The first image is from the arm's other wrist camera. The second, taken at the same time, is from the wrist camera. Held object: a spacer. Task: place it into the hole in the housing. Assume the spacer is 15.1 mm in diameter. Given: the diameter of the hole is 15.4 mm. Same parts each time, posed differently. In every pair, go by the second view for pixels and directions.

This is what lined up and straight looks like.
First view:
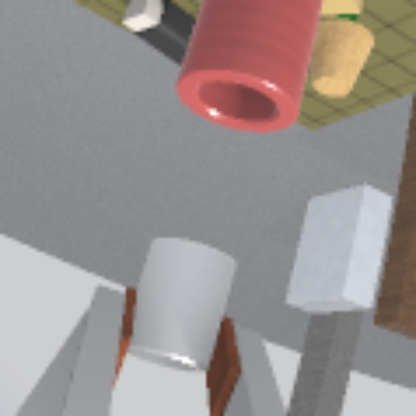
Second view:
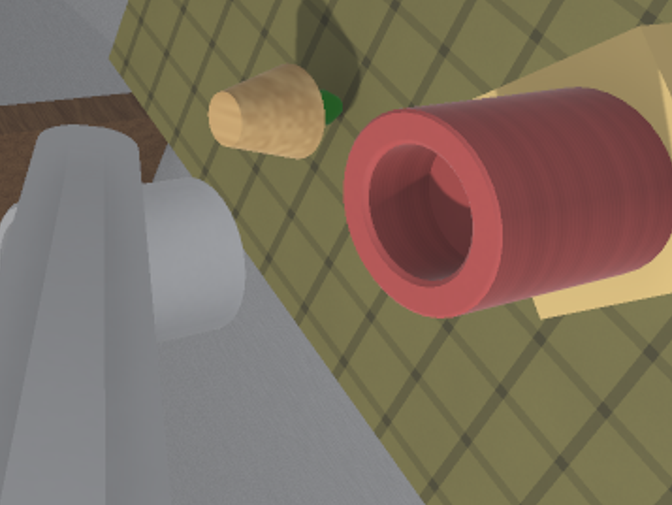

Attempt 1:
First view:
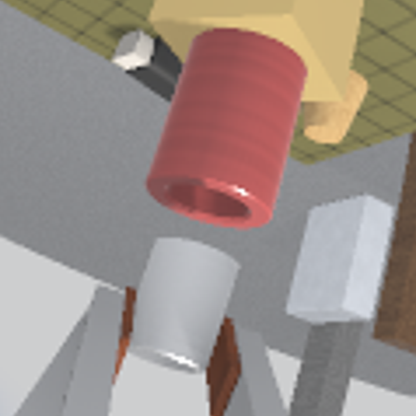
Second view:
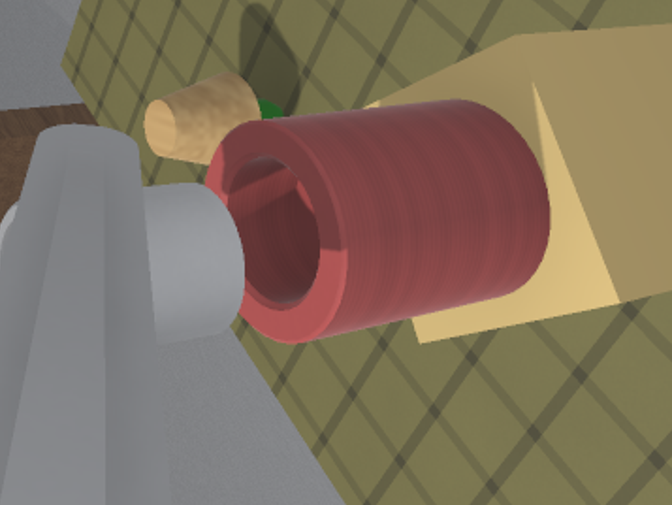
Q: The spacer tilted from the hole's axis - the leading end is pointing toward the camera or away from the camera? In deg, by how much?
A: Away, 1°

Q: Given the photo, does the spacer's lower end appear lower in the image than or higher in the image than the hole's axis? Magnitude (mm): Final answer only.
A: Lower, 2 mm
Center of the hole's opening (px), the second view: (266,230)

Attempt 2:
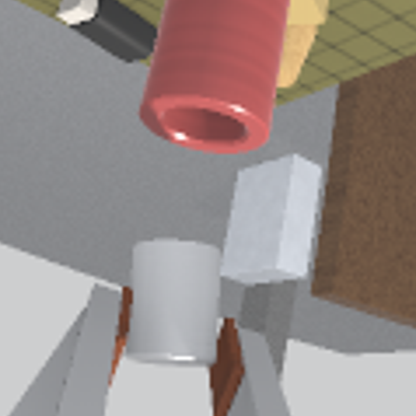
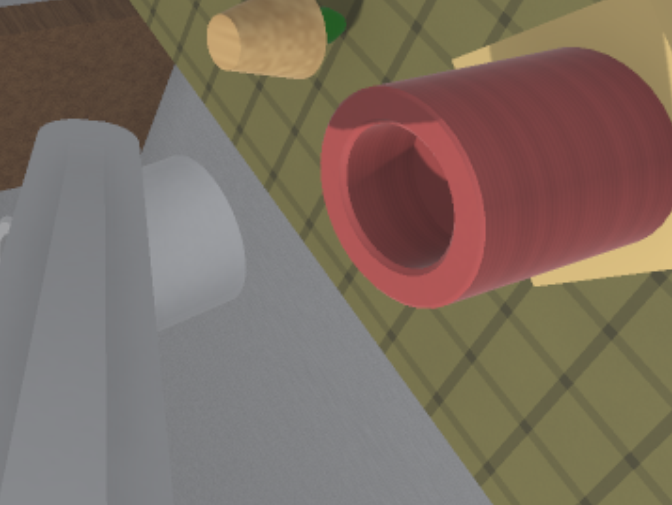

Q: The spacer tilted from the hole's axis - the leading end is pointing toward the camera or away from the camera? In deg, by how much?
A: Toward, 5°

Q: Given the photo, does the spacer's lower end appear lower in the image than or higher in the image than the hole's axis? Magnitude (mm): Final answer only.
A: Higher, 2 mm
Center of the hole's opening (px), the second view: (393,196)
